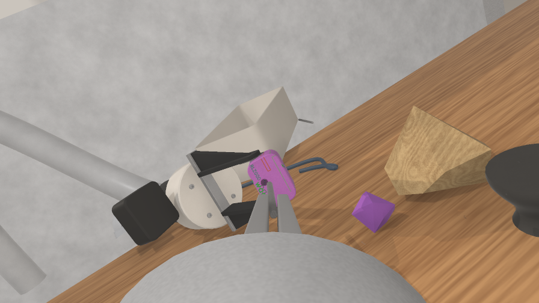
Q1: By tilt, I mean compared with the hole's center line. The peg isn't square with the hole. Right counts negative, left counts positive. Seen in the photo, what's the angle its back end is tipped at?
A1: -2°
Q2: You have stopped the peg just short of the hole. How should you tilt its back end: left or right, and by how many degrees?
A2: Left, 2°
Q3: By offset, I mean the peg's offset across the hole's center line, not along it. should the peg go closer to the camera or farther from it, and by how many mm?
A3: farther from the camera, 2.5 mm
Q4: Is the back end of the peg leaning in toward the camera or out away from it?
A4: toward
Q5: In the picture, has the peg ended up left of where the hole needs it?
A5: No
